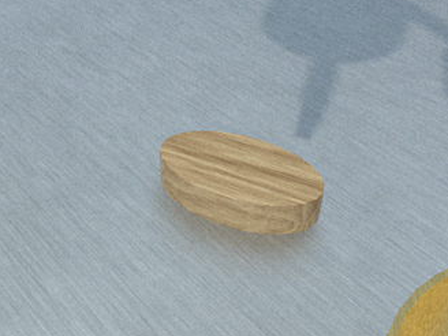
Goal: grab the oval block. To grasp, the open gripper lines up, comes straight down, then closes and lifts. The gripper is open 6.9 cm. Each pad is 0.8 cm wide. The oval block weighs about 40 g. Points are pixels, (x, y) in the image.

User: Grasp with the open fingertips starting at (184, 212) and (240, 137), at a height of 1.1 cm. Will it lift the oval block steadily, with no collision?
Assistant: Yes.
